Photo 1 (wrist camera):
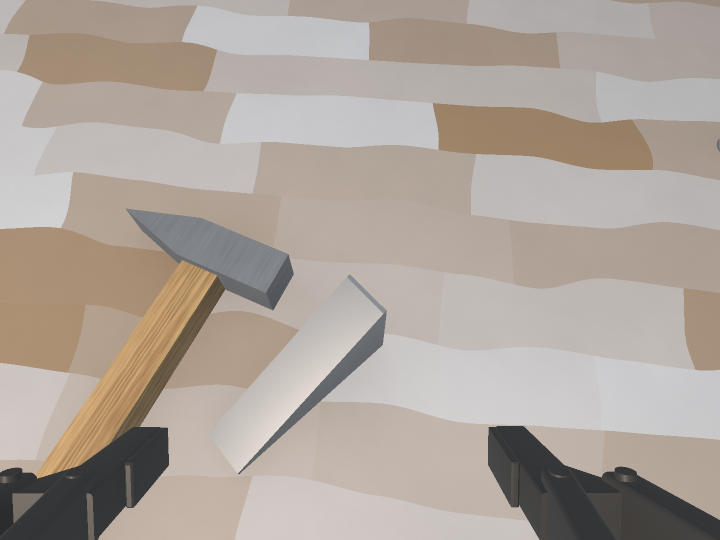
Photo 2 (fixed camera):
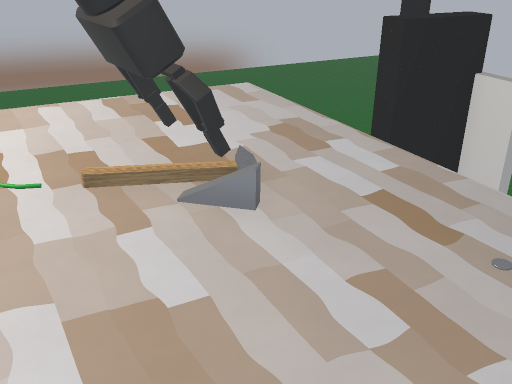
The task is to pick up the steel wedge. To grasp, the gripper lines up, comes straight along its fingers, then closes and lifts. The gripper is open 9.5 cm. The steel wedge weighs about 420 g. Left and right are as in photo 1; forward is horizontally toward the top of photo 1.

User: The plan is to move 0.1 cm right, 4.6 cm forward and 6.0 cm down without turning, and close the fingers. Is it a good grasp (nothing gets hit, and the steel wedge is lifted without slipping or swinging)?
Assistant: No
